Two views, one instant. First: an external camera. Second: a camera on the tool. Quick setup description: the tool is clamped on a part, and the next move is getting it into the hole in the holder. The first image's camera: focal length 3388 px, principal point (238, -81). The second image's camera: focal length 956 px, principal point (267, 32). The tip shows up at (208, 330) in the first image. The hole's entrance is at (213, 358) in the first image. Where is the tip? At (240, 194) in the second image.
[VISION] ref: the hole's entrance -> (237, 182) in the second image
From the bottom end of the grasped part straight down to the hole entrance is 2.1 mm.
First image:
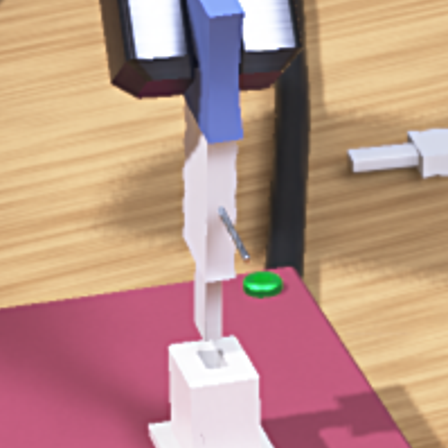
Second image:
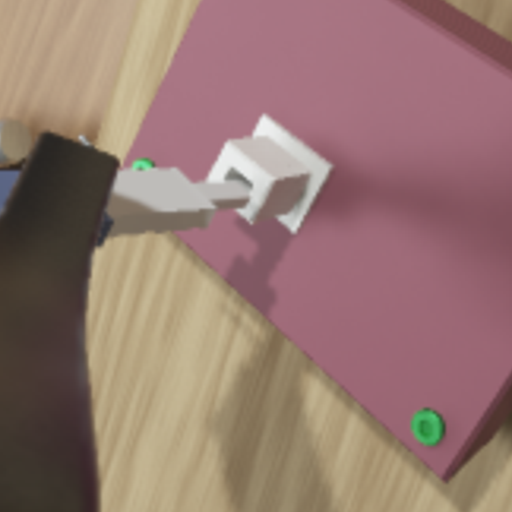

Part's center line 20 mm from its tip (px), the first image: (209, 169)
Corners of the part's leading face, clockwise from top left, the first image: (194, 321), (211, 318), (222, 339), (204, 342)
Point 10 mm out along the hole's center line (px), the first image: (210, 271)
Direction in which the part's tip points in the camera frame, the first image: [-0.01, 0.88, 0.47]
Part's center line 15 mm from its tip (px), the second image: (157, 199)
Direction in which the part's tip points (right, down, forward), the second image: [0.65, 0.09, 0.76]
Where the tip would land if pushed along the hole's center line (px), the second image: (249, 192)
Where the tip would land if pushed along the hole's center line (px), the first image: (208, 348)

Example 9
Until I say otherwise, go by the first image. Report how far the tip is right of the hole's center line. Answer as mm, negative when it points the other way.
-0.5

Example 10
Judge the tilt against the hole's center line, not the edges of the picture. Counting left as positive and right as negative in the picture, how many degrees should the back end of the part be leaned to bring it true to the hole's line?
2.0°

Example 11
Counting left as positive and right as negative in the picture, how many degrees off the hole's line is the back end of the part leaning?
-2.0°

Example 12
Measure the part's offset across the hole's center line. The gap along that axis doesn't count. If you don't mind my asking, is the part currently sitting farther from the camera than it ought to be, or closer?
farther

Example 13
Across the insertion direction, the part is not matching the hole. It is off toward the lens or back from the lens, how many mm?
Back from the lens, 2.2 mm.

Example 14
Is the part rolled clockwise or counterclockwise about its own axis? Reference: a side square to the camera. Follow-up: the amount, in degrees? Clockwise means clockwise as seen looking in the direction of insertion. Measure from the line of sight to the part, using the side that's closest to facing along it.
Hard to tell from this view: probably between 5.0° counterclockwise and 34.0° counterclockwise. A closer look or another angle would help.

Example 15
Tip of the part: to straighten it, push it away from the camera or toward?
Toward

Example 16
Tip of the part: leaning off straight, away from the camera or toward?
Away

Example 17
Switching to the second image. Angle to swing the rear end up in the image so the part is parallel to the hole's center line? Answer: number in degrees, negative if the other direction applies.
-6.0
